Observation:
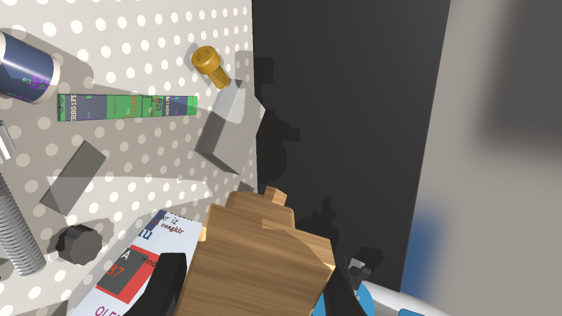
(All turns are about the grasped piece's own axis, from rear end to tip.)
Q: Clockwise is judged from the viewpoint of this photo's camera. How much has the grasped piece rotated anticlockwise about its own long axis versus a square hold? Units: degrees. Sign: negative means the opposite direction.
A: -19
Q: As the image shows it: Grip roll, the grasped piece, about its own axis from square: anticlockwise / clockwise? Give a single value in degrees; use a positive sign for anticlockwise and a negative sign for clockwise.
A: -19
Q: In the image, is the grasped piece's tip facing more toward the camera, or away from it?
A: away
